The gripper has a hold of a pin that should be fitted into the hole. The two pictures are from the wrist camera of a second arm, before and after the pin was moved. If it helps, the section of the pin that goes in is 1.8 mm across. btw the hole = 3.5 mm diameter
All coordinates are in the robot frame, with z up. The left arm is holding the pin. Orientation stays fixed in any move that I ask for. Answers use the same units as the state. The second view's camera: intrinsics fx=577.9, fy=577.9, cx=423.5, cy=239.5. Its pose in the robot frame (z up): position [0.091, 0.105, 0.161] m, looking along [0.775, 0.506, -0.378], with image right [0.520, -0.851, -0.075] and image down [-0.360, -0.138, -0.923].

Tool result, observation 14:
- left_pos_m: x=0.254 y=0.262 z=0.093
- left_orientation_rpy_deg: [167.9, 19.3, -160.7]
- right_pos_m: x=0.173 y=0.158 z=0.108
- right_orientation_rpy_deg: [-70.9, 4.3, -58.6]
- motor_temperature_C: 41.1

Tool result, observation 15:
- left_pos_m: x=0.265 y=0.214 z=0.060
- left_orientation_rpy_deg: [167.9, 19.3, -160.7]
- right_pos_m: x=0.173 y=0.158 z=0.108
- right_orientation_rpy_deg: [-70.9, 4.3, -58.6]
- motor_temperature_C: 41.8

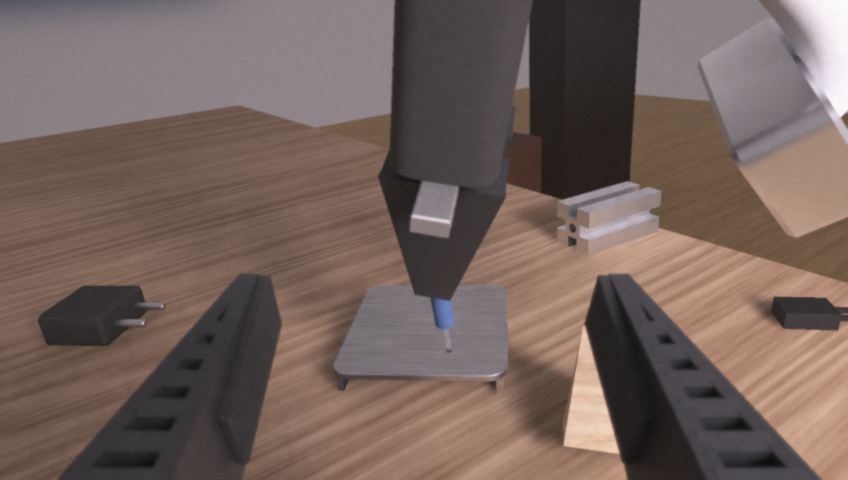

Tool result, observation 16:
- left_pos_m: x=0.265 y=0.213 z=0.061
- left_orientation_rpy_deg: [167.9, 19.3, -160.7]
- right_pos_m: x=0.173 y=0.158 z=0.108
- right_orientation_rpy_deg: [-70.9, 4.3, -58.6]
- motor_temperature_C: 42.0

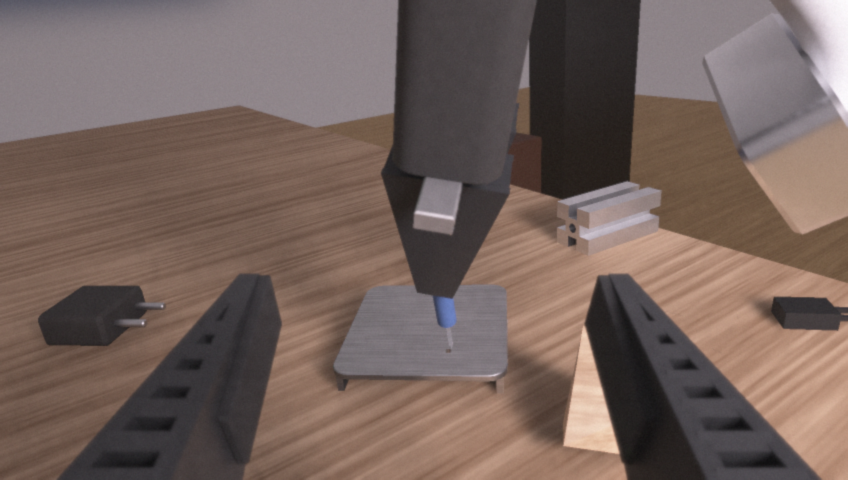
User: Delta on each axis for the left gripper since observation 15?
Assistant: x=0.000 y=-0.001 z=0.001

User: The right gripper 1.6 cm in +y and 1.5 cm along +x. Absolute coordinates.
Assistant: x=0.188 y=0.174 z=0.108
